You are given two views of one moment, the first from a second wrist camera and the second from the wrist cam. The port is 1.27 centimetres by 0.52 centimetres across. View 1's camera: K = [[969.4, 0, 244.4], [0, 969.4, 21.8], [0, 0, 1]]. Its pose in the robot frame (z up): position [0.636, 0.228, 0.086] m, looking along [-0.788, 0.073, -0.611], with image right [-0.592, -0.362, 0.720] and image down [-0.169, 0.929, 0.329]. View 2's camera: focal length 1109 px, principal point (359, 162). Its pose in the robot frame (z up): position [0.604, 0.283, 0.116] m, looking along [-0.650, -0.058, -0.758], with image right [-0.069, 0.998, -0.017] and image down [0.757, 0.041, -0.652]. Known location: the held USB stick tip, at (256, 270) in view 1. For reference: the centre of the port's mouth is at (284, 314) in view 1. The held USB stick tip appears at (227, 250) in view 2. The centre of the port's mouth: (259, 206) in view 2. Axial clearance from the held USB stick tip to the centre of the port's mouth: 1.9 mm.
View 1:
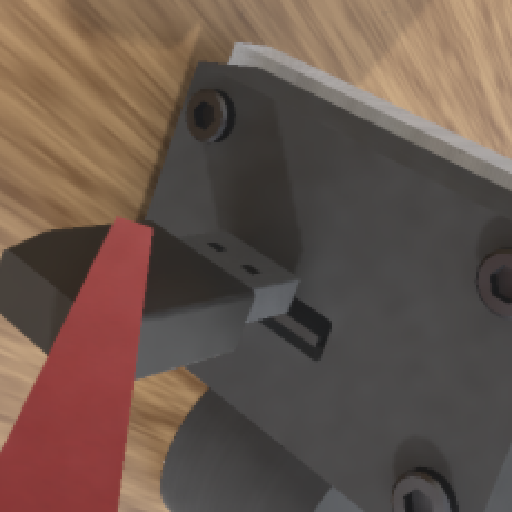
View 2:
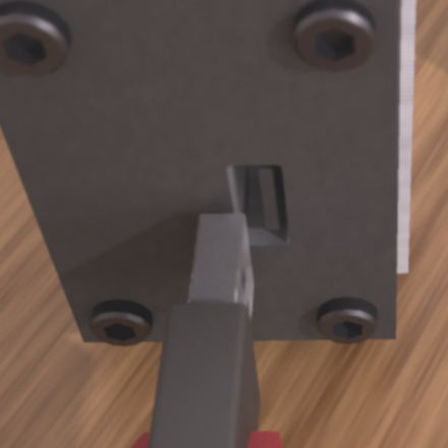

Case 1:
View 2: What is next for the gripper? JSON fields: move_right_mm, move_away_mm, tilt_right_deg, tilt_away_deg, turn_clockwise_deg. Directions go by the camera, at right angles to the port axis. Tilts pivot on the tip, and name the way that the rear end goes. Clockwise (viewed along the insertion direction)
{"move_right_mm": 2.8, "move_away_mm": -5.1, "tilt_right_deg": 0, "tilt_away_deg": 2, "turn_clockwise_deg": -1}
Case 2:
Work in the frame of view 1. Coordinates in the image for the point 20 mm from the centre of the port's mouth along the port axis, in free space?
(169, 340)
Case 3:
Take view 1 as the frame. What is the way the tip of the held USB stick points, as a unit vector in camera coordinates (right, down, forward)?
[0.59, 0.09, 0.80]
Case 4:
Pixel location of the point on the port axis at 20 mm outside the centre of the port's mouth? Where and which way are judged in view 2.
(246, 386)
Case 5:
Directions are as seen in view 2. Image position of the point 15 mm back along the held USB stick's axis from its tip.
(214, 378)
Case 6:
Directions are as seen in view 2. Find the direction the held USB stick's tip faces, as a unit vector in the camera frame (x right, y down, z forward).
[0.00, -0.73, 0.68]
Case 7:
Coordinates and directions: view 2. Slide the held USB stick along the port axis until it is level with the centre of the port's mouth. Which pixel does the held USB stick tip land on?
(229, 235)
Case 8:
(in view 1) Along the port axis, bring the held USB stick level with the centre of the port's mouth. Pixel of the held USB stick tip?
(265, 268)
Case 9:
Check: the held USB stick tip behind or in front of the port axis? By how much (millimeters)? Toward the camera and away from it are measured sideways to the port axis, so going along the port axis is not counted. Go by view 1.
1.5 mm behind
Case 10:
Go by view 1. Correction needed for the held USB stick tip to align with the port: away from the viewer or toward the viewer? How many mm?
1.5 mm toward
